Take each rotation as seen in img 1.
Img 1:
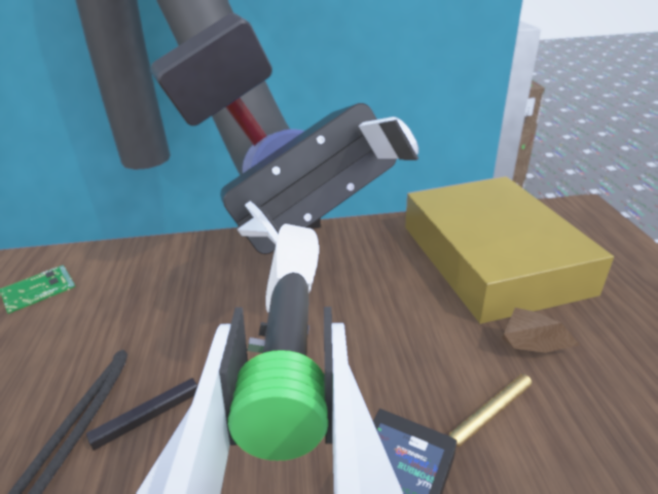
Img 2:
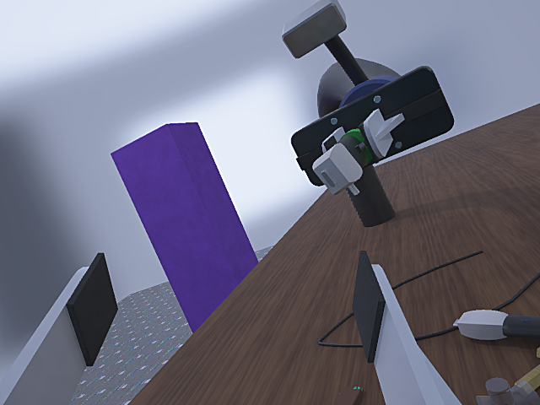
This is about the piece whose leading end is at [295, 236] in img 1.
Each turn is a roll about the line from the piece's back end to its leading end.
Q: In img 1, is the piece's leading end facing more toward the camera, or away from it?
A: away
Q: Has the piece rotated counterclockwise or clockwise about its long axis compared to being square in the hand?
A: clockwise
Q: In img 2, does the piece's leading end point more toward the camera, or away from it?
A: toward
